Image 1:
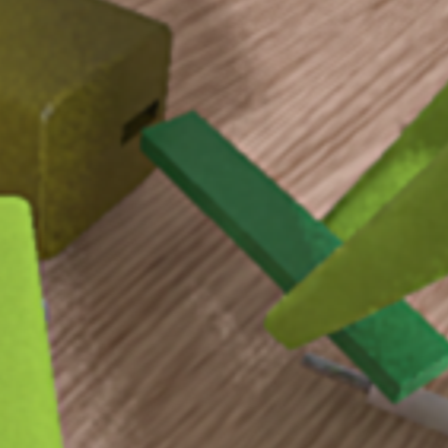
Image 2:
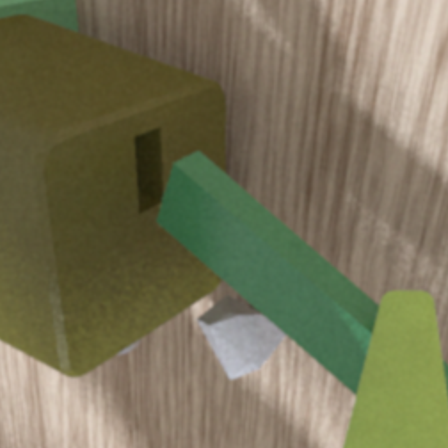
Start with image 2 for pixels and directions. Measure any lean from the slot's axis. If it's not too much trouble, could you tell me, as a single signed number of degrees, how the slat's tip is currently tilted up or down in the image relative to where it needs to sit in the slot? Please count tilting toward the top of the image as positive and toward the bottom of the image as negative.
+18°

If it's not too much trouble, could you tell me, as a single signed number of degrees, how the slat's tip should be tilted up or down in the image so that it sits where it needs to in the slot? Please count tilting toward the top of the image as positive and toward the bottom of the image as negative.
-18°

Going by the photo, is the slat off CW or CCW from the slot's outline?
It's off 4° CCW.

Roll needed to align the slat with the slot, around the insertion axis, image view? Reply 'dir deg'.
cw 4

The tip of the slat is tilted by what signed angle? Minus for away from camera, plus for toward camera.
+13°

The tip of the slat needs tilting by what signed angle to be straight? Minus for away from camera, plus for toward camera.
-13°

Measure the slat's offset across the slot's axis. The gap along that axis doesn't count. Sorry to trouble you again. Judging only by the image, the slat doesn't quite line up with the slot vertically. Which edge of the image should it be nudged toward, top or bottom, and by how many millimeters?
Top, 0.8 mm

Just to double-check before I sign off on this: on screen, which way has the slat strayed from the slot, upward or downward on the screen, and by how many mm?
Downward, 0.8 mm

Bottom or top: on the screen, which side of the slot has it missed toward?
bottom

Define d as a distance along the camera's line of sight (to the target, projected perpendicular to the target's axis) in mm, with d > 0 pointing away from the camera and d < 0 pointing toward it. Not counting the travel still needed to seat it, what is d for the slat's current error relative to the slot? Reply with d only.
-1.2
